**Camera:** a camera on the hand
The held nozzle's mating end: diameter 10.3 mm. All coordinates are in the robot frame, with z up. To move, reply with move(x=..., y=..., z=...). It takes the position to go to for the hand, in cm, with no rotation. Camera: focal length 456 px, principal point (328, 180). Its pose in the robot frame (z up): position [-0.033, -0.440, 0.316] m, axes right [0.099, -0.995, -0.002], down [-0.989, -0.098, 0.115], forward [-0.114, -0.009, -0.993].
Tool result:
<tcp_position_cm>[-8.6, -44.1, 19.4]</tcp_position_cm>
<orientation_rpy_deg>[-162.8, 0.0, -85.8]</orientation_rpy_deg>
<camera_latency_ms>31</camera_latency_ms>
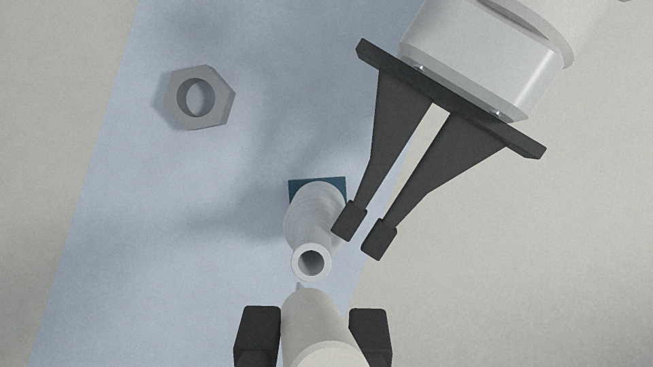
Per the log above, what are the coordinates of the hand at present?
[-8.6, -44.1, 19.4]
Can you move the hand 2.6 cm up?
move(x=-8.6, y=-44.1, z=22.0)
